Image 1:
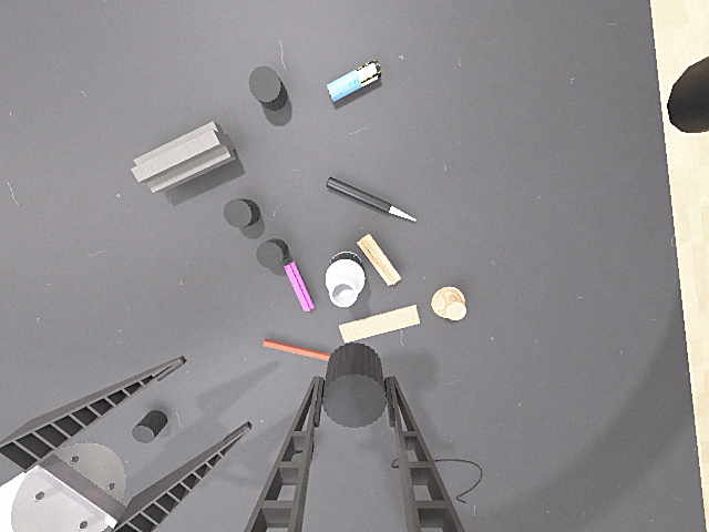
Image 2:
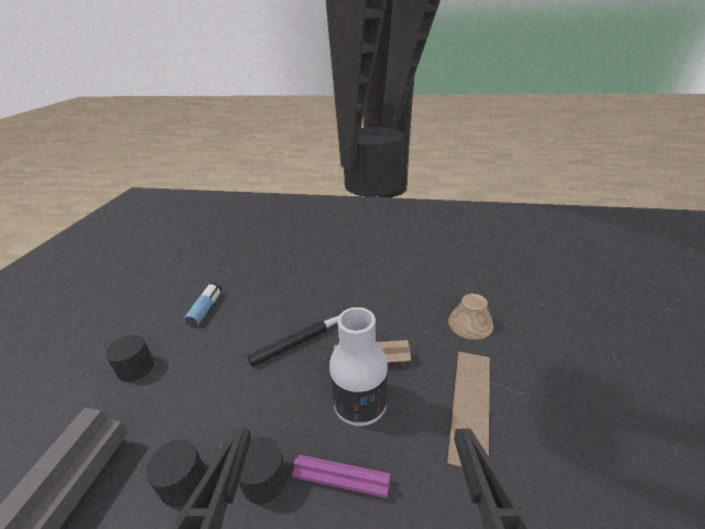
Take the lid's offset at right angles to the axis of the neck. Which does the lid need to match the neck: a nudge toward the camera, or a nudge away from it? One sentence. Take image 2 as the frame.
It needs a nudge toward the camera.
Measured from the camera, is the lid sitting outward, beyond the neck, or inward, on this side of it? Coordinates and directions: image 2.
Outward
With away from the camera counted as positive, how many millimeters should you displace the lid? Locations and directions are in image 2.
-4 mm
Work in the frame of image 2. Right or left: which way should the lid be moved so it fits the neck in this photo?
left
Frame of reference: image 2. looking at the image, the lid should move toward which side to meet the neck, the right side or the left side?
the left side
